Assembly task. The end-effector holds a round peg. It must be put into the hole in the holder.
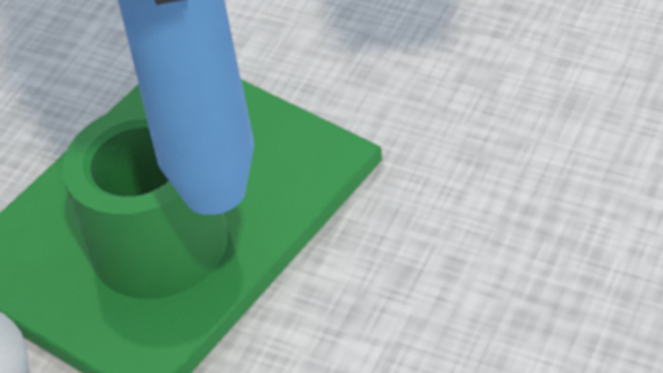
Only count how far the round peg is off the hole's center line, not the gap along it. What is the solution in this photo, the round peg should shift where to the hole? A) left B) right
A
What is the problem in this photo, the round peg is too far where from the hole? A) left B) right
B
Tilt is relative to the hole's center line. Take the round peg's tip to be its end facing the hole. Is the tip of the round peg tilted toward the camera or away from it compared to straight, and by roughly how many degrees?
Toward the camera, 9°
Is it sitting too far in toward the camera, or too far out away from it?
Too far in toward the camera
